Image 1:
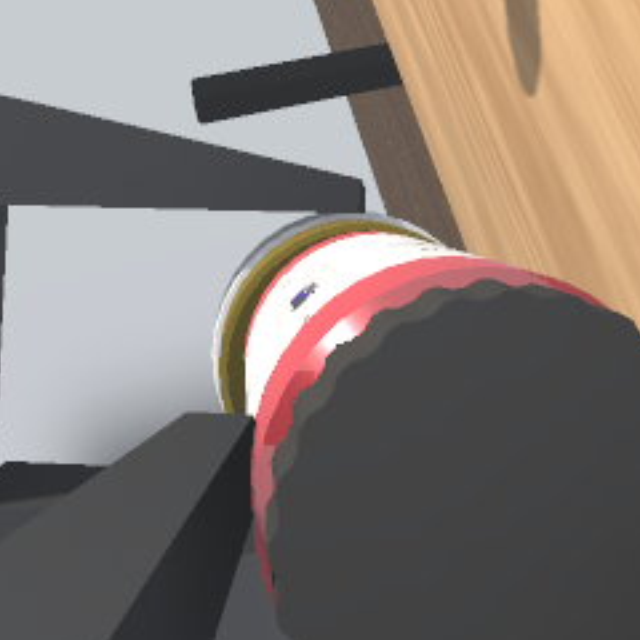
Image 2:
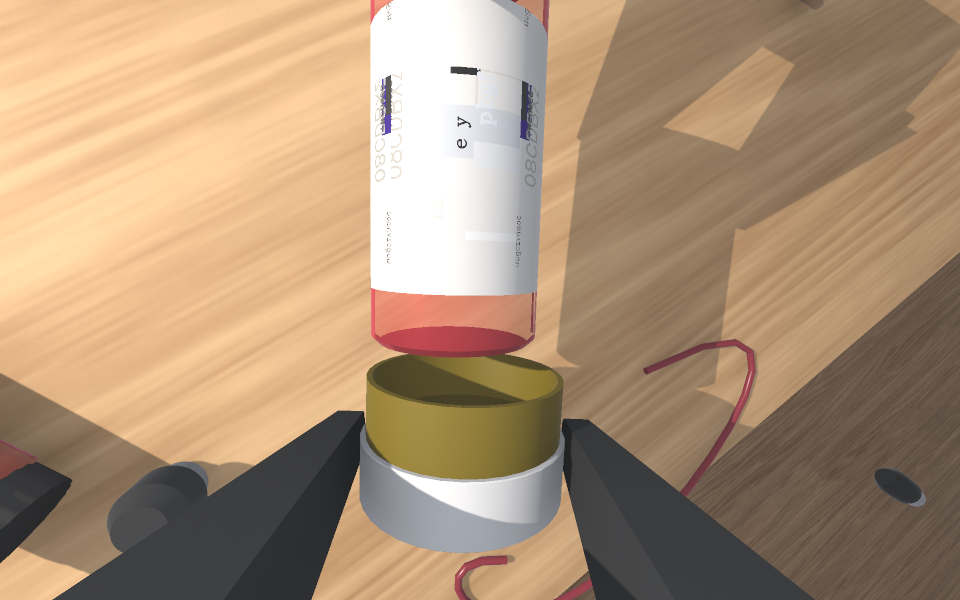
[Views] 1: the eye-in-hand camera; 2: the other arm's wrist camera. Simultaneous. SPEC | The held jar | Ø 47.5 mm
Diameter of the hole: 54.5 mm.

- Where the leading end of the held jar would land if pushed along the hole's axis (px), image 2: (452, 372)
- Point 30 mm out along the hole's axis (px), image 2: (470, 272)
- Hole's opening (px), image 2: (466, 372)
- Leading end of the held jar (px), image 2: (453, 339)
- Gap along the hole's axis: 10.1 mm
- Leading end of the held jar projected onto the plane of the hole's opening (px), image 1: (362, 343)
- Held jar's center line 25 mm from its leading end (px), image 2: (455, 254)
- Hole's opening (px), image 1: (363, 363)
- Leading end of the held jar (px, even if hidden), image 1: (368, 352)

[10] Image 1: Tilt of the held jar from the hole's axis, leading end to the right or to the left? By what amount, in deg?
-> 0 degrees
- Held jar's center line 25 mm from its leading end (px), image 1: (386, 373)

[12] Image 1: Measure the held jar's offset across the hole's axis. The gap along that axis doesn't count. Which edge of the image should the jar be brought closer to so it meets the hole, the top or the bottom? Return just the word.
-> bottom

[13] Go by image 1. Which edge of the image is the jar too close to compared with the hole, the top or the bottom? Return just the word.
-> top

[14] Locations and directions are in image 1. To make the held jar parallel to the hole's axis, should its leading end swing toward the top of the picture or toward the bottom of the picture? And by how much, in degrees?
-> Up, 1 degree
